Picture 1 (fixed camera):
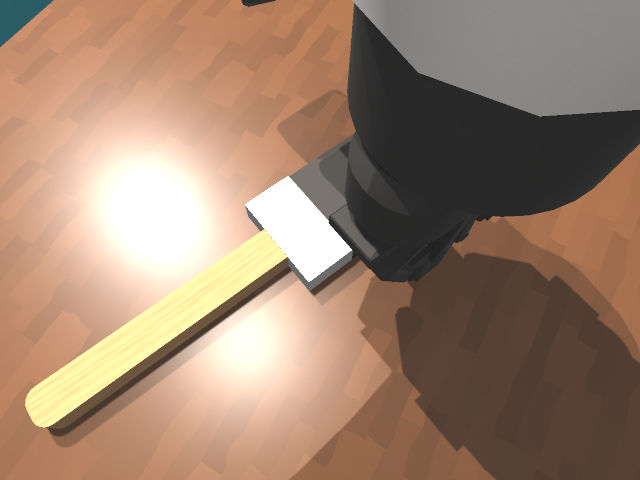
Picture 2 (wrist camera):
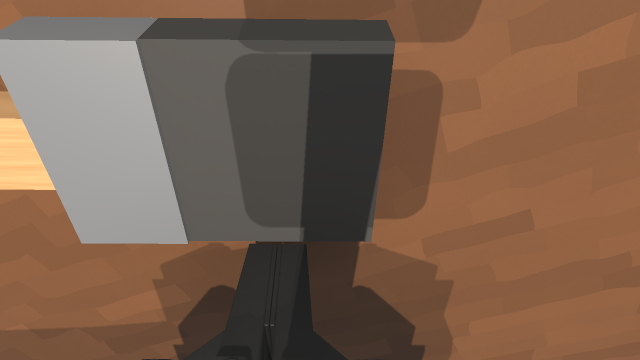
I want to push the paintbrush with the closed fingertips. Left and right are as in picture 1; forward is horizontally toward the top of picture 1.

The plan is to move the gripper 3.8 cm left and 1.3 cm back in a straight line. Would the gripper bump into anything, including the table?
Yes.
